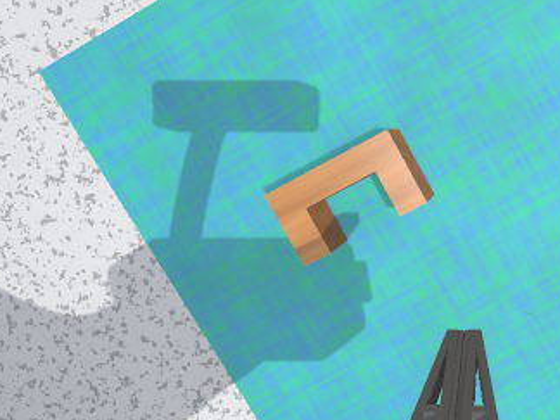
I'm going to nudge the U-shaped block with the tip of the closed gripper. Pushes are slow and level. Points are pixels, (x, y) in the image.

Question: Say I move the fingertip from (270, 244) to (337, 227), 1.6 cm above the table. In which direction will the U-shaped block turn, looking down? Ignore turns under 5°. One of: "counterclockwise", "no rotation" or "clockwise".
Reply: counterclockwise
